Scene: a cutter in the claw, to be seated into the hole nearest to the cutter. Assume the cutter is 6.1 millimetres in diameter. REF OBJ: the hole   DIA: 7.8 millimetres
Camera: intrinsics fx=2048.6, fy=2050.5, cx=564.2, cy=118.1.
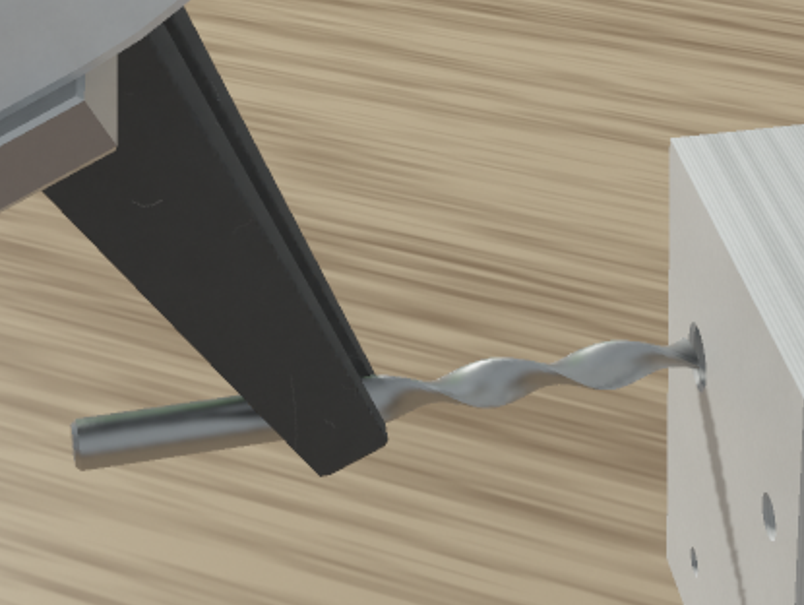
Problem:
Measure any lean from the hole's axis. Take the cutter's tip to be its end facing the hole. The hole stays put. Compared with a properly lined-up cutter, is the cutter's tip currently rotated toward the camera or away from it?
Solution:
The tip is rotated 7° away from the camera.

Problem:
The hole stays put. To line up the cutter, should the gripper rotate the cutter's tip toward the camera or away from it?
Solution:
Rotate the tip 7° toward the camera.
